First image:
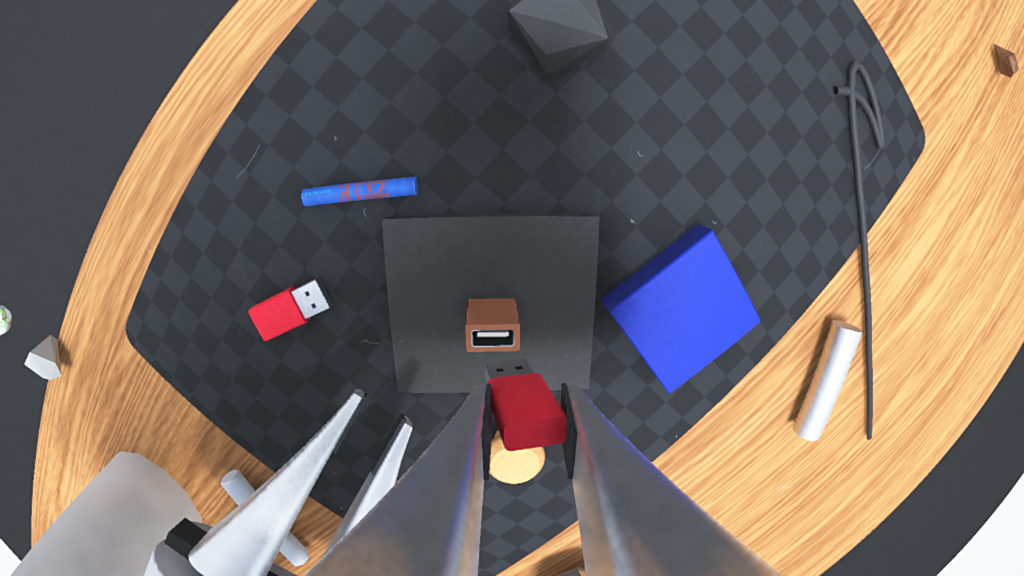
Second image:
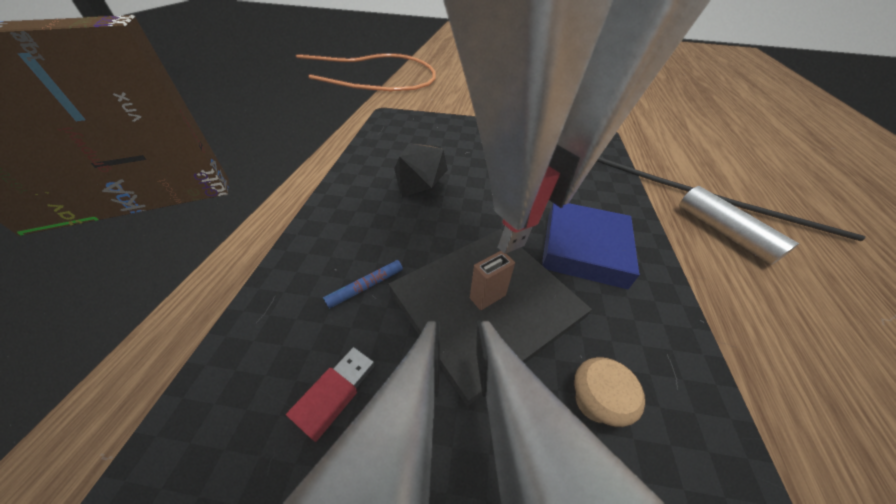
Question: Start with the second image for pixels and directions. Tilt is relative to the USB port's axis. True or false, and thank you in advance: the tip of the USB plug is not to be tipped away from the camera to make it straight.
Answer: False

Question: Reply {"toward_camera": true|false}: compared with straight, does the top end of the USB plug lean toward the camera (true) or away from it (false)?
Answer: {"toward_camera": false}

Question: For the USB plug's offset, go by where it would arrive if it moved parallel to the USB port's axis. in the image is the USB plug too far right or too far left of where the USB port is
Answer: too far right

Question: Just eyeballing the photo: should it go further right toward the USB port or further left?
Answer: It should go further left.

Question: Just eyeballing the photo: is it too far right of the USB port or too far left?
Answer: It's too far right.

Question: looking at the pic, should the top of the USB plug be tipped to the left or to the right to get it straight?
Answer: left
